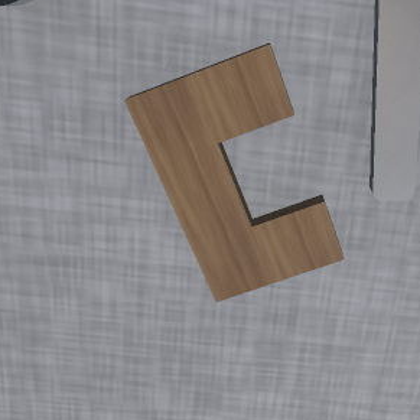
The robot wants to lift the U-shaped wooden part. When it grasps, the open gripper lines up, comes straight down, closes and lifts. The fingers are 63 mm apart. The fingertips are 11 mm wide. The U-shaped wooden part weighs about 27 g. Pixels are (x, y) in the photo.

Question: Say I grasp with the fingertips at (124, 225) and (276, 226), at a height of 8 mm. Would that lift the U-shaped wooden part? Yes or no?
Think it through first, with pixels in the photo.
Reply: Way in: a finger hits the U-shaped wooden part at (276, 218).
Answer: No
